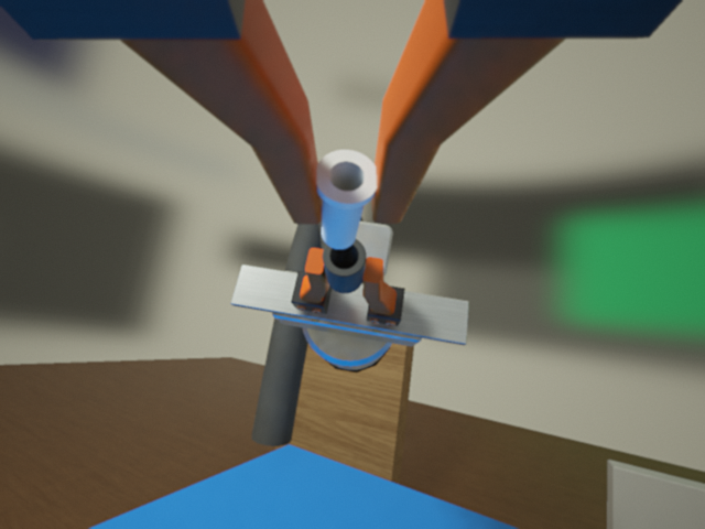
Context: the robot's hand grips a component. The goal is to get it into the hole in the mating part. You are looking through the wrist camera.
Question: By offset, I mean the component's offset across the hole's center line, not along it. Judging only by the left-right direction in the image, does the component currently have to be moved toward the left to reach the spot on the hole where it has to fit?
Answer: No

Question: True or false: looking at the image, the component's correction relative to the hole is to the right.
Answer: True

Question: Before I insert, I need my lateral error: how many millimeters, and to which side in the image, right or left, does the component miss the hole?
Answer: 1.1 mm, left

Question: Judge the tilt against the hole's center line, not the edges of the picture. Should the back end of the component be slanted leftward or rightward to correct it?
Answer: It should be slanted leftward.

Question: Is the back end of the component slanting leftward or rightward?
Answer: It slants rightward.

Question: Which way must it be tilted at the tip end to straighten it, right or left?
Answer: right

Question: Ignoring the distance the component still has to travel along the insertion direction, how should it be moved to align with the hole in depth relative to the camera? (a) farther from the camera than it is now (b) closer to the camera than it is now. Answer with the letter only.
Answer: a
